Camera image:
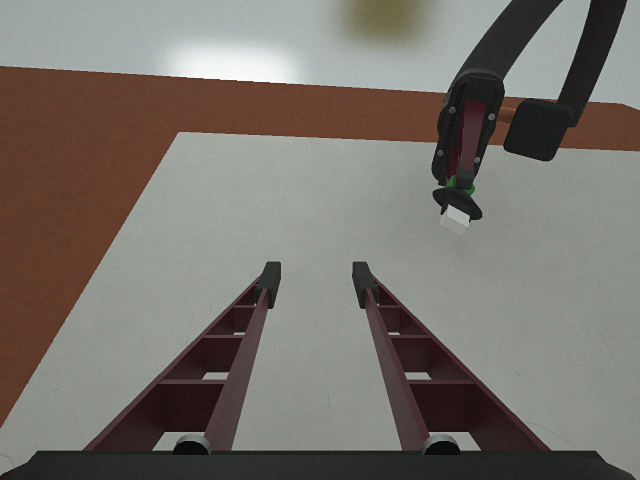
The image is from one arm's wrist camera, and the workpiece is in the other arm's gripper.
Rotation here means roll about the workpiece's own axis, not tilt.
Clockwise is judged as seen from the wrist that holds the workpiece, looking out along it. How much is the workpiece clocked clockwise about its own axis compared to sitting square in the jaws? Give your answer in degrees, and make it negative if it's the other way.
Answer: -17
